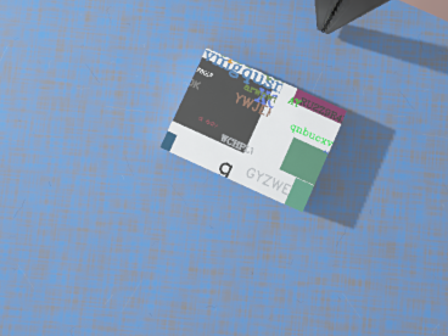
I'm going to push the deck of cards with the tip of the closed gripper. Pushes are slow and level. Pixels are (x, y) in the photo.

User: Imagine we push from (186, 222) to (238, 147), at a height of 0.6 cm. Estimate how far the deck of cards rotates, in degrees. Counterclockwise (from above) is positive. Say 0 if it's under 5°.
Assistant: 0
